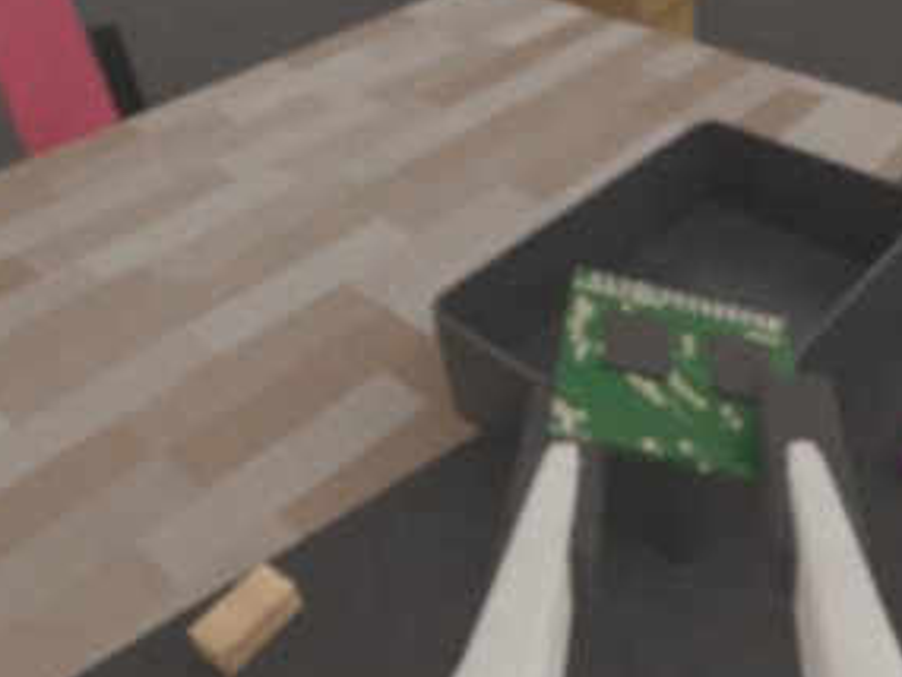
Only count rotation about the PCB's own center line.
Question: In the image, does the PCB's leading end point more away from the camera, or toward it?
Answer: away
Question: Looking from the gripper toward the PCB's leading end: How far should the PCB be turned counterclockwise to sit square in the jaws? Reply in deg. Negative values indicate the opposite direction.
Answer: 17
